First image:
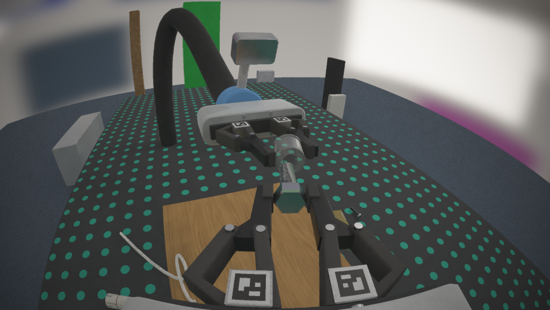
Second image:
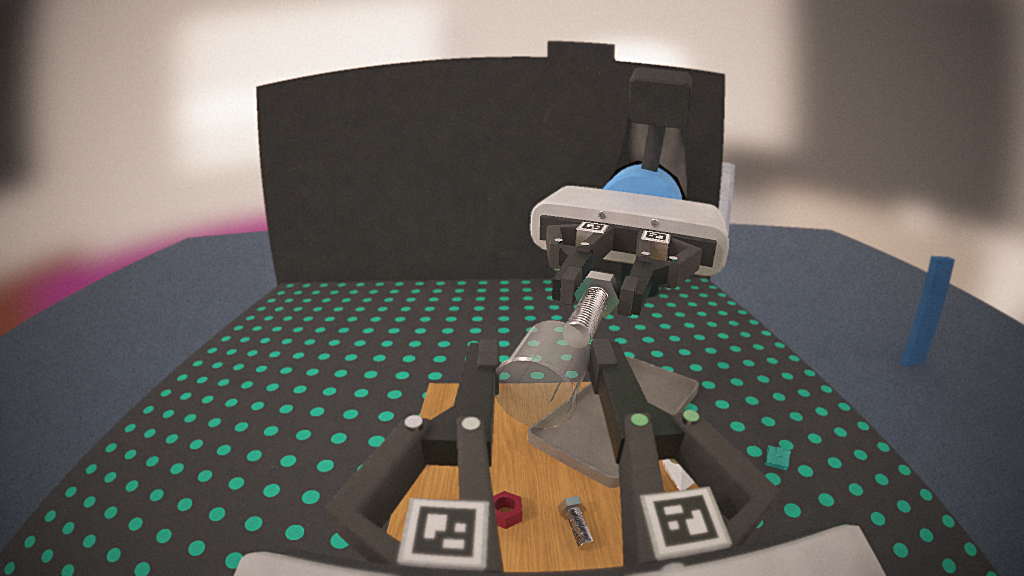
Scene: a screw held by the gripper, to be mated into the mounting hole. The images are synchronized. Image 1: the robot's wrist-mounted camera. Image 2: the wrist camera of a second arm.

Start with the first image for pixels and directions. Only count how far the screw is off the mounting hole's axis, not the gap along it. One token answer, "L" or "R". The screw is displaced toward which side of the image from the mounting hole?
L
